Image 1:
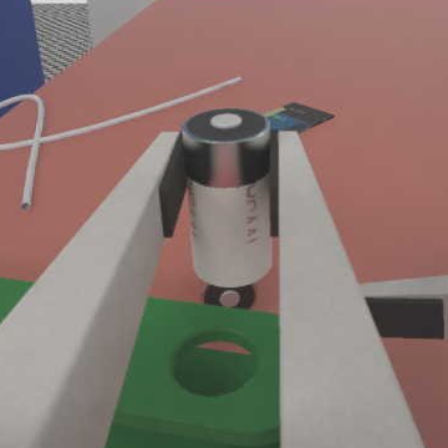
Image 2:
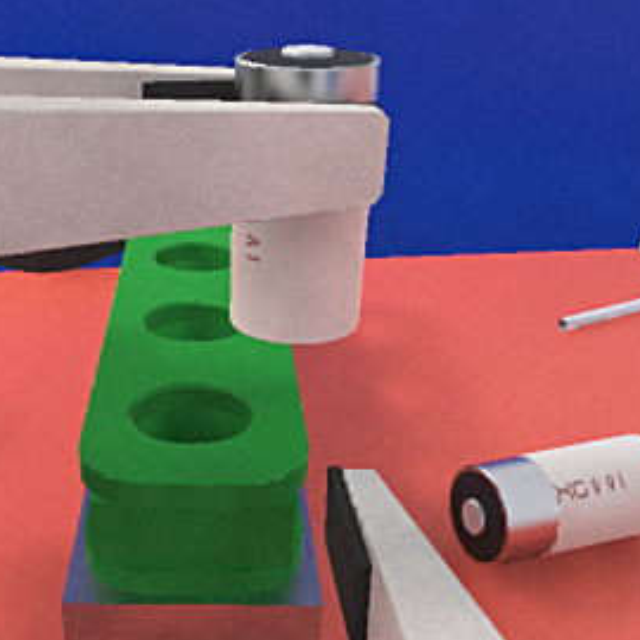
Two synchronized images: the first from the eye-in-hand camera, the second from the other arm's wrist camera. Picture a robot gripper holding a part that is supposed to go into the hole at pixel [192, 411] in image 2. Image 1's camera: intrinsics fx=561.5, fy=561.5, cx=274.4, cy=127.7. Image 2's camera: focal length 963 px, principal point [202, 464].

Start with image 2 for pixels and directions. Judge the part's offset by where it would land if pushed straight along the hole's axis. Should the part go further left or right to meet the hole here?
left
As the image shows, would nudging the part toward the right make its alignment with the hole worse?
Yes
